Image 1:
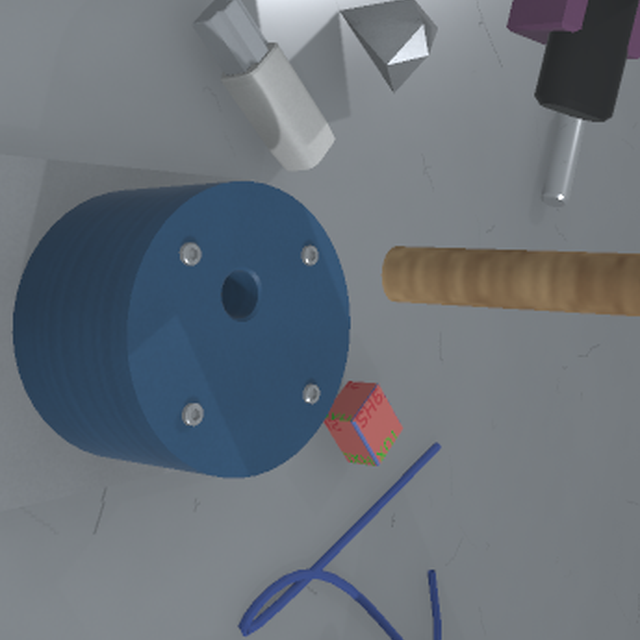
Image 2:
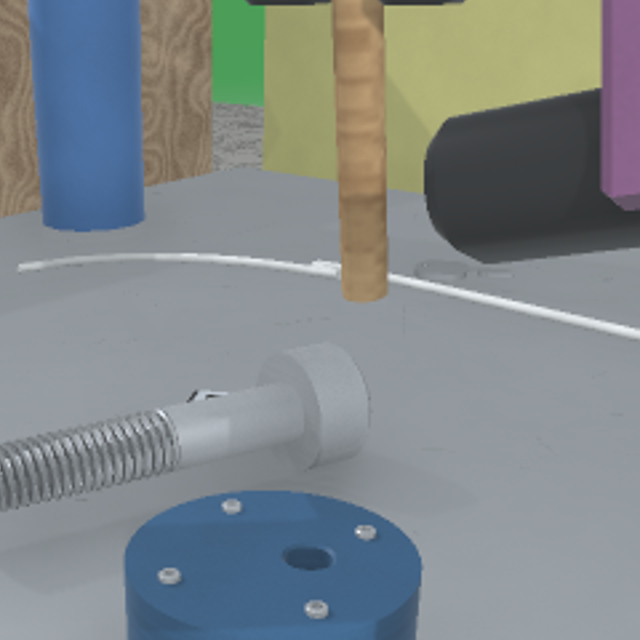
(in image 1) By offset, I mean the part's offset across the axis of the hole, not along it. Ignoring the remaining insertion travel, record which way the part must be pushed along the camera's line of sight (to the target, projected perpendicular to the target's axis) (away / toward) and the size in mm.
Away, 15.8 mm
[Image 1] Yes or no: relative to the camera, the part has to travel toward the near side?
No
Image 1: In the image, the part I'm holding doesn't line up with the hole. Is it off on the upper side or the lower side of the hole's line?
upper
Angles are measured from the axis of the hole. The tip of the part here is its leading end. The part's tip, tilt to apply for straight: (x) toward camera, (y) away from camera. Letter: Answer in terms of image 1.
y
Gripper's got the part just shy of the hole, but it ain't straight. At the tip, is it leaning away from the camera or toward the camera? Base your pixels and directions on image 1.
Toward
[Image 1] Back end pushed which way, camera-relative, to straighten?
Toward the camera.
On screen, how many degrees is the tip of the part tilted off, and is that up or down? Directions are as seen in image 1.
2°, up
